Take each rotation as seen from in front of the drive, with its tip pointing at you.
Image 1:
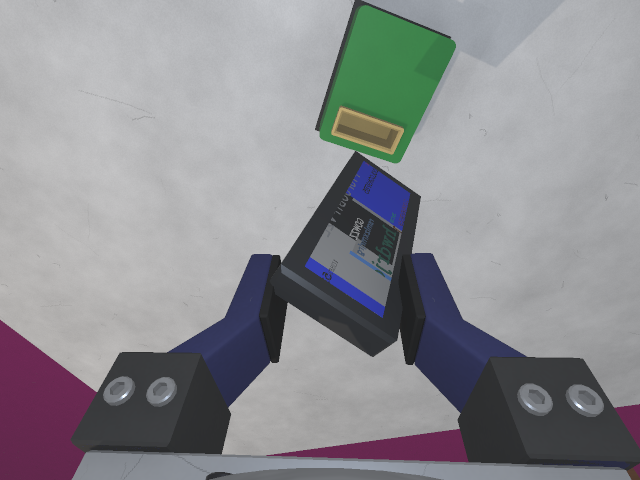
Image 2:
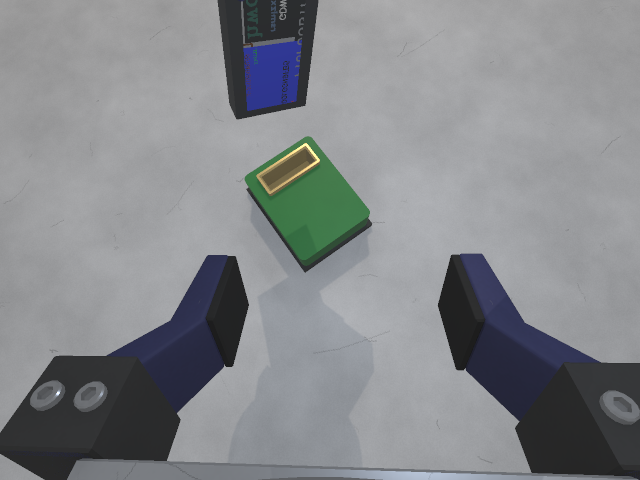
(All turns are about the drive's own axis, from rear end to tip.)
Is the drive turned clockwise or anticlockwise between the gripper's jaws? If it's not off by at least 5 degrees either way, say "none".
anticlockwise

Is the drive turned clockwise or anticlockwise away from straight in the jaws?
anticlockwise
